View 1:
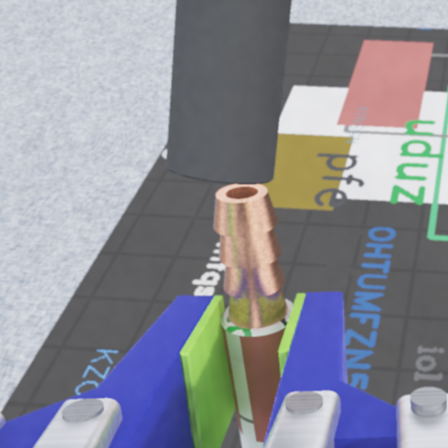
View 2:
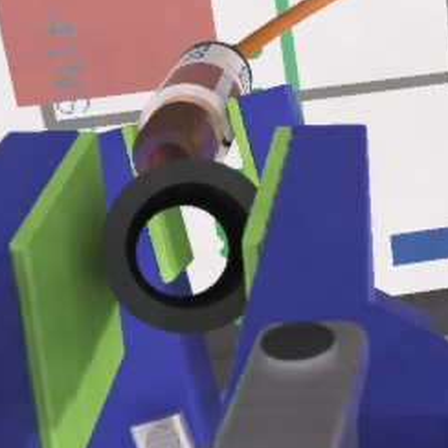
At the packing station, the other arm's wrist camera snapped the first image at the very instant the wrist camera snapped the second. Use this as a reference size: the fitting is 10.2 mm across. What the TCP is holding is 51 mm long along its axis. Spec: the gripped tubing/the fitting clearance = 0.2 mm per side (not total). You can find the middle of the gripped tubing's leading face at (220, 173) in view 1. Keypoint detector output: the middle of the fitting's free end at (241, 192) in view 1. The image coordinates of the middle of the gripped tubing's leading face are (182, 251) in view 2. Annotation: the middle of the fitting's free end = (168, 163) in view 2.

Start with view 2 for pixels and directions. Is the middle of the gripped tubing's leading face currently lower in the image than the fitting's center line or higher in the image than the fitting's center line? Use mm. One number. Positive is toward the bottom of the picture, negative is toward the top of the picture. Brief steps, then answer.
Leading end at (182, 251), fitting at (168, 163)
Gap along the axis ≈ 7.0 mm
Pushed straight on, it lands at (187, 236)
Its miss has a component of 73.8 px toward the bottom of the picture
Scale that way ≈ 7.97 px/mm
Offset = 73.8 / 7.97 = 9.3 mm
So: 9.3
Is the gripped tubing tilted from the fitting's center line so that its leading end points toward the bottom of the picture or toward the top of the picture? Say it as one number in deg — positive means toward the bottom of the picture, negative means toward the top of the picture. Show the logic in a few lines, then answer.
Leading end at (182, 251)
50 mm back along its center line: (190, 245)
If it were straight, that would be at (126, 404)
The difference has a component of 149.0 px toward the top of the picture
At about 11.51 px/mm, that's 149.0 / 11.51 = 12.9 mm
Its back end leans asin(12.9 / 50) = 15° that way, so its leading end points toward the bottom of the picture
So: 15
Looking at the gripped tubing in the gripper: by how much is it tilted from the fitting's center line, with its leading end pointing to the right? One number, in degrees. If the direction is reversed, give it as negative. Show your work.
Leading end at (182, 251)
50 mm back along its center line: (190, 245)
If it were straight, that would be at (126, 404)
The difference has a component of 67.0 px to the right
At about 12.22 px/mm, that's 67.0 / 12.22 = 5.5 mm
Its back end leans asin(5.5 / 50) = 6° that way, so its leading end points to the left
So: -6
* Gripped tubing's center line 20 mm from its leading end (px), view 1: (232, 28)
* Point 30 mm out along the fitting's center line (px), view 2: (138, 221)
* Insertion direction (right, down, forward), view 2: [-0.14, -0.14, 0.98]
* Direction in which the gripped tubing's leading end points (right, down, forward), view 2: [-0.24, 0.13, 0.96]
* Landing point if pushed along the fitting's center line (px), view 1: (227, 218)
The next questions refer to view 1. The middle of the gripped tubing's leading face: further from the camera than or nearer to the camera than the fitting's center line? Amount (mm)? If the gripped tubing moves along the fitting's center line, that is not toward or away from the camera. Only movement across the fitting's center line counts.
Nearer, 9.1 mm
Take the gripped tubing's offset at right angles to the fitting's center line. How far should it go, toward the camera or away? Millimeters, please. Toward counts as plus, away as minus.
-9.1 mm
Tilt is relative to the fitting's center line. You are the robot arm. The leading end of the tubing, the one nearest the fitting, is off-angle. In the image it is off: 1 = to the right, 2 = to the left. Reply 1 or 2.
2
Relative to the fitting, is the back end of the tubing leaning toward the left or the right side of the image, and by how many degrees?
Toward the right side, 13 degrees
